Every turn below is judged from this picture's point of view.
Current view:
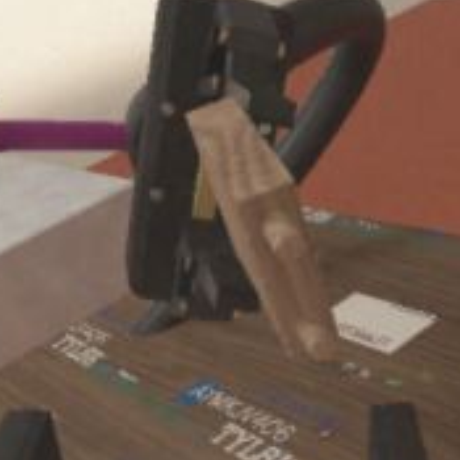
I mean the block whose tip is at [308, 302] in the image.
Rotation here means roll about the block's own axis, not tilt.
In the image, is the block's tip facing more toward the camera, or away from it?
toward
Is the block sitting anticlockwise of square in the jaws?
yes
